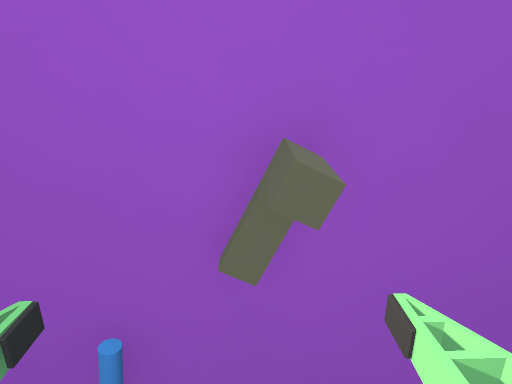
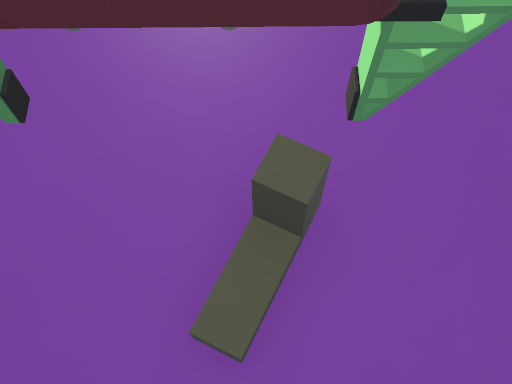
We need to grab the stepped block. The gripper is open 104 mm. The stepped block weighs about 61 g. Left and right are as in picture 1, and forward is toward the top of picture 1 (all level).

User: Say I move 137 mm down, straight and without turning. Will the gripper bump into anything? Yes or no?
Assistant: Yes

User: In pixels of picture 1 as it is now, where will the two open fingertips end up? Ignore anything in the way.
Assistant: [153, 179] and [309, 178]

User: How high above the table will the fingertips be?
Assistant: -14 mm

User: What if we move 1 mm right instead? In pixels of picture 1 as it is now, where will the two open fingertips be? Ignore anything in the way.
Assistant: [46, 314] and [389, 307]

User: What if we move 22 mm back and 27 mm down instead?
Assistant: [90, 316] and [353, 310]

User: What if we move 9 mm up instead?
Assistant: [25, 335] and [397, 327]
